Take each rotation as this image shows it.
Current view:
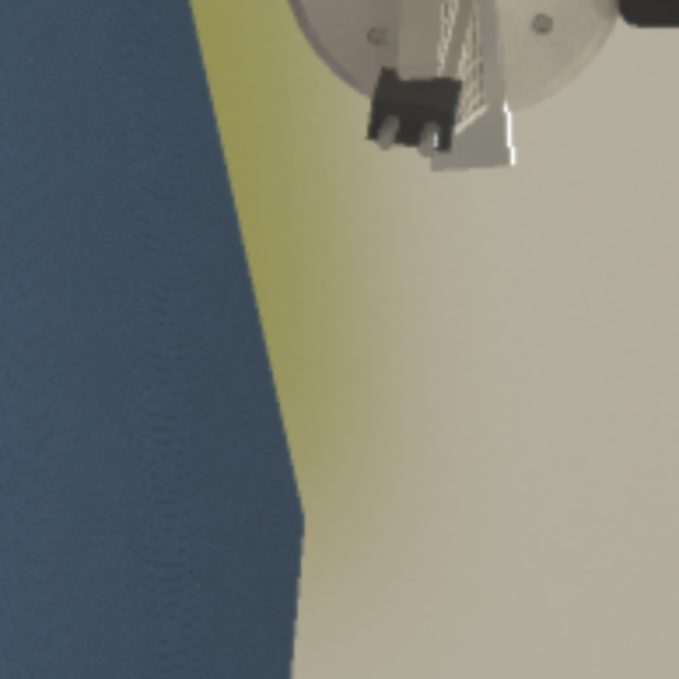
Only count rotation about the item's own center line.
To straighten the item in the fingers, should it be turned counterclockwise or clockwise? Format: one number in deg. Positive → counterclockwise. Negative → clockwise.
14
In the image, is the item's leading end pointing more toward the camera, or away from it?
Toward
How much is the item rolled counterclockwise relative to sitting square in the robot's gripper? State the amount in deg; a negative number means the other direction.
-14
